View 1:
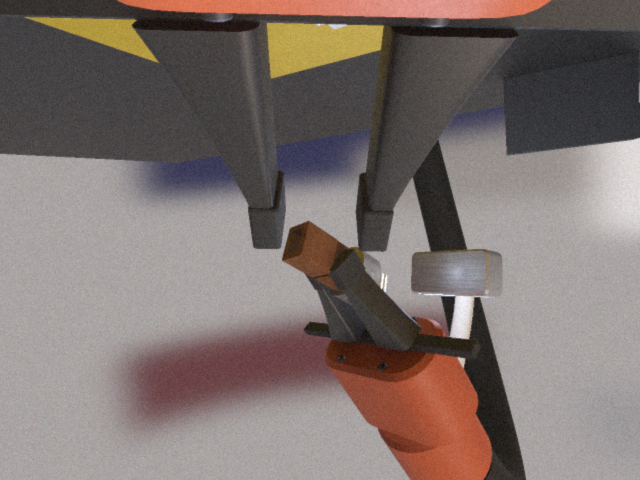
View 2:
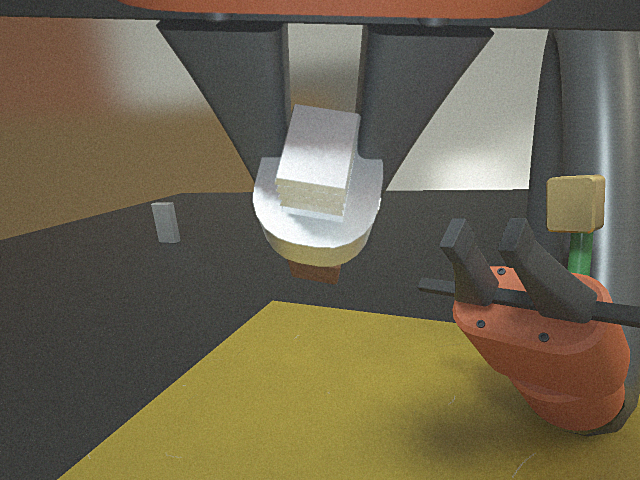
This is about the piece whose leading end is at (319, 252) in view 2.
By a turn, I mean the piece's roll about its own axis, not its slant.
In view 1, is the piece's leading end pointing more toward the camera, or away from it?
toward

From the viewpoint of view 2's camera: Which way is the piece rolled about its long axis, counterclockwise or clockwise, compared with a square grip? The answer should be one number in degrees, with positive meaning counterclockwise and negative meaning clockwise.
-9

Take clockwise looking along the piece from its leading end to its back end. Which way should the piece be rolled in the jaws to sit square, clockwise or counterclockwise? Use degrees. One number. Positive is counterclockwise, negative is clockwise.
-9

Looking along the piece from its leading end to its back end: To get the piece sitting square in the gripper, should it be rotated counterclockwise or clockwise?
clockwise
